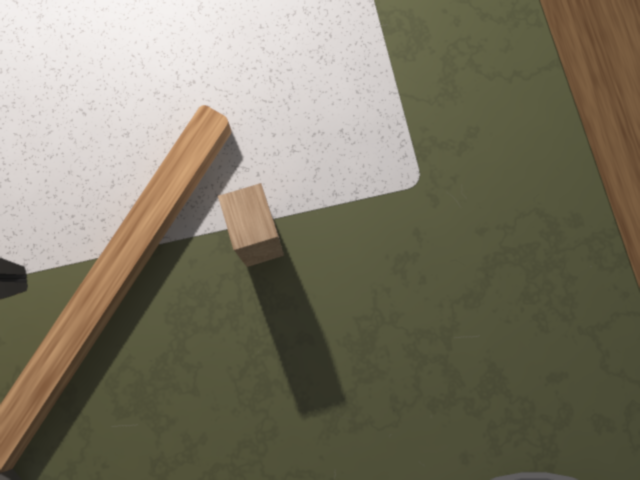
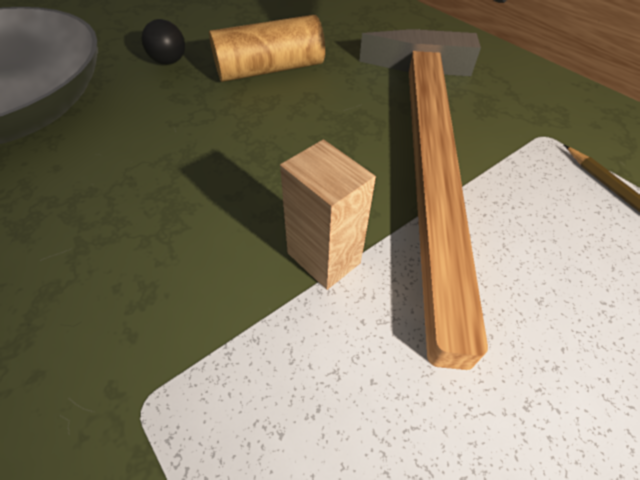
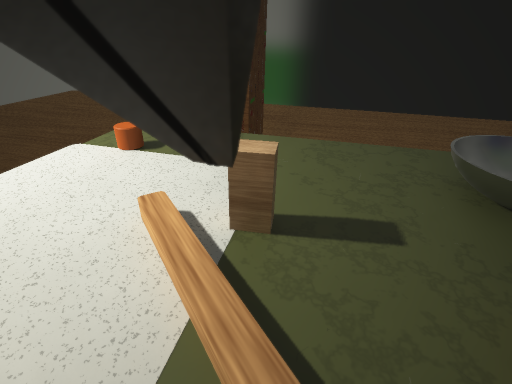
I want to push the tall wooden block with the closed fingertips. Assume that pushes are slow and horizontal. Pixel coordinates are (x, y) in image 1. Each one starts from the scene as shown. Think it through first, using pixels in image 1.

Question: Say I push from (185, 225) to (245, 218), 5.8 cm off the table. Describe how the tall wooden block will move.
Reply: Center of mass: (253, 227)
The push is 5.8 cm up, and the edge of the base is 1.3 cm past the center of mass.
Tipping takes table friction over about 0.2, and most tables have more.
Answer: It starts to tip over.

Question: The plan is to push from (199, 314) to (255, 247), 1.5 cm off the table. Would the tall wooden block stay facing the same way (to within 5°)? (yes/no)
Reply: Center of mass: (253, 227)
Looking along the push, its line passes 0.5 cm right of the center of mass.
Pushing on the right turns it counterclockwise.
Answer: no
